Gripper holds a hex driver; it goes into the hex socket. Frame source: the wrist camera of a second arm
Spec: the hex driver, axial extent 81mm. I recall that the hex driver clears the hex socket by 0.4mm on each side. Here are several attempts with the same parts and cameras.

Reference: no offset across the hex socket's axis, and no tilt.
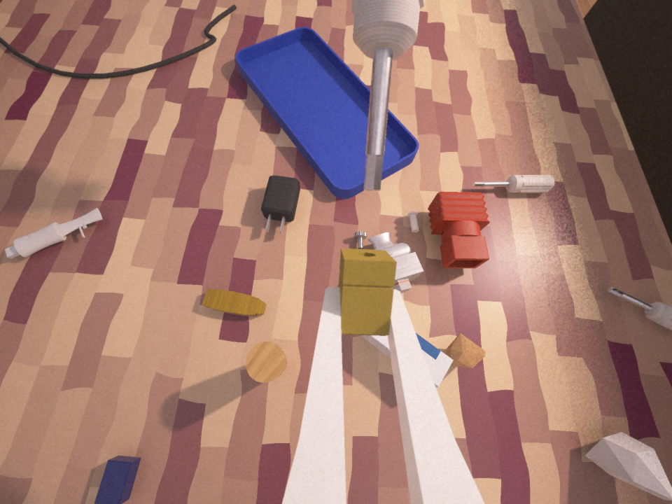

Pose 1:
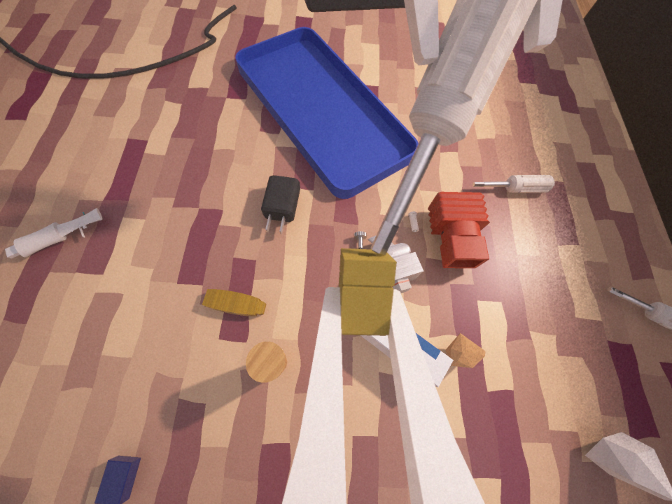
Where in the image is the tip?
(377, 252)
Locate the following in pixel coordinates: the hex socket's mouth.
(366, 254)
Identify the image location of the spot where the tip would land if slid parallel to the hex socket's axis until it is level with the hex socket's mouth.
(377, 255)

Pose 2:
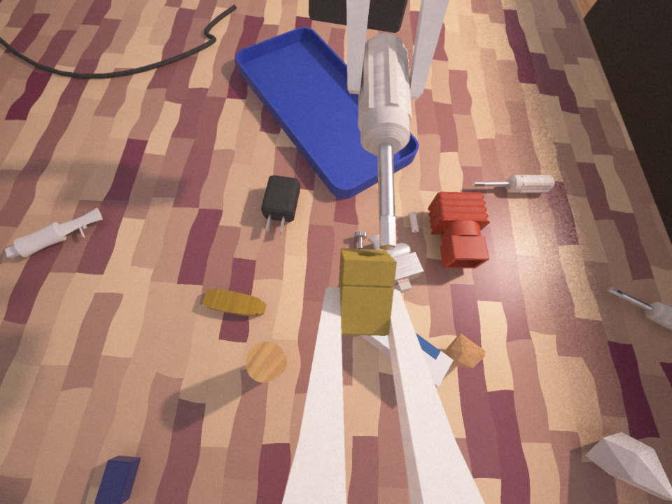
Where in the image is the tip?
(387, 248)
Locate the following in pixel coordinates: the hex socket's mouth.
(366, 254)
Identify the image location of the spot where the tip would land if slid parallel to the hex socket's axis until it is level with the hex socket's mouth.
(386, 255)
